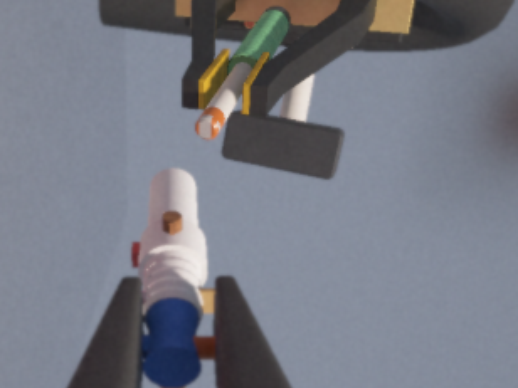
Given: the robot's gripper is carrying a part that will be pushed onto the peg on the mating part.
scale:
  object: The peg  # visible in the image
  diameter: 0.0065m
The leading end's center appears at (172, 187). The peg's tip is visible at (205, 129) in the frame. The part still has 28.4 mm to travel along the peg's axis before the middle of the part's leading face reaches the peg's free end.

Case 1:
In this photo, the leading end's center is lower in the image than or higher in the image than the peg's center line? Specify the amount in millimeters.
Lower, 2.0 mm
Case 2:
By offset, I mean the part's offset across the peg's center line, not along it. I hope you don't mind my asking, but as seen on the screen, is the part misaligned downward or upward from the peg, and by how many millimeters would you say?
Downward, 2.0 mm
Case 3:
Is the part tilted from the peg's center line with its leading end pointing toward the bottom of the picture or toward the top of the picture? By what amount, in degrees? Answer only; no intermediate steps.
Up, 1 degree
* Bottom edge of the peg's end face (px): (205, 138)
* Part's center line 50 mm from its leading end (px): (172, 336)
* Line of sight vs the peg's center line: 29 degrees
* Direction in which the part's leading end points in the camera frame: [-0.02, -0.60, 0.80]
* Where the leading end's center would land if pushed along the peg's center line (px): (205, 136)
